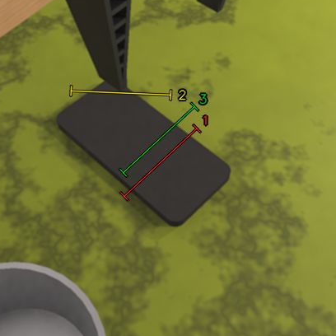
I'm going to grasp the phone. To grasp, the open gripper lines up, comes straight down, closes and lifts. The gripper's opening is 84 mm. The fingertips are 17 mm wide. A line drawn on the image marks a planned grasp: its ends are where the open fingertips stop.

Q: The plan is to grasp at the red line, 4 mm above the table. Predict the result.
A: It's held firmly, and lifts cleanly.
